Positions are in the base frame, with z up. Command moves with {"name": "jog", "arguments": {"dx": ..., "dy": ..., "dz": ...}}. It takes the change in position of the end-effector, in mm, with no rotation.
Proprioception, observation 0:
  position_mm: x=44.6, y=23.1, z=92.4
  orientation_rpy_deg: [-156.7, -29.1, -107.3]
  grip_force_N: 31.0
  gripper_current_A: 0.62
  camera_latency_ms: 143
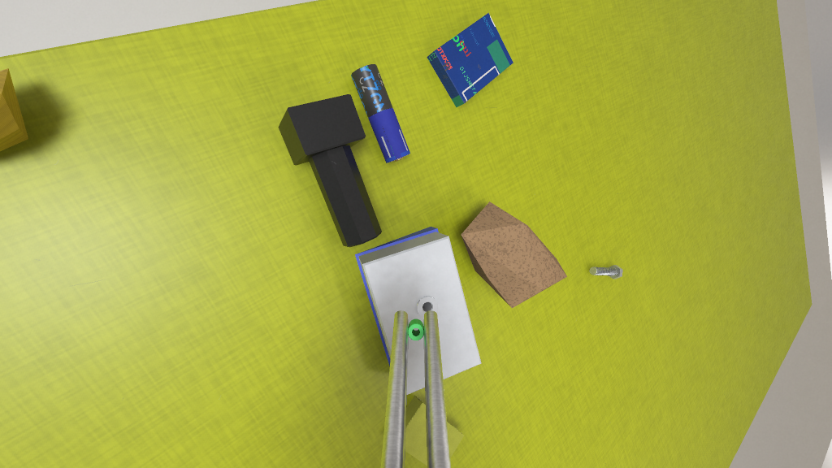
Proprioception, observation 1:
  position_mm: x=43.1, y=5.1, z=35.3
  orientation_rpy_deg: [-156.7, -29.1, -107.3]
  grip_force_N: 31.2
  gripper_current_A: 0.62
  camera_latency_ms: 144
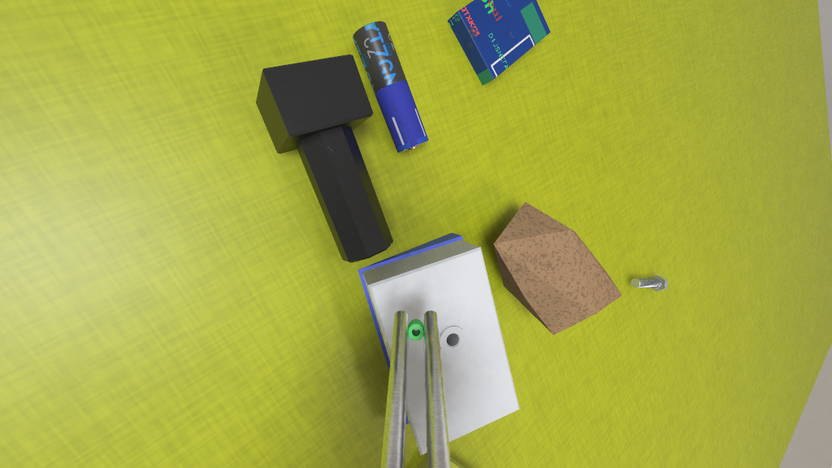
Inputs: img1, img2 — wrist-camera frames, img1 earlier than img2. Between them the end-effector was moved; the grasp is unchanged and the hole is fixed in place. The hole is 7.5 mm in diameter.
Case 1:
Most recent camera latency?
144 ms

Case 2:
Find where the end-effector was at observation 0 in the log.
x=44.6, y=23.1, z=92.4
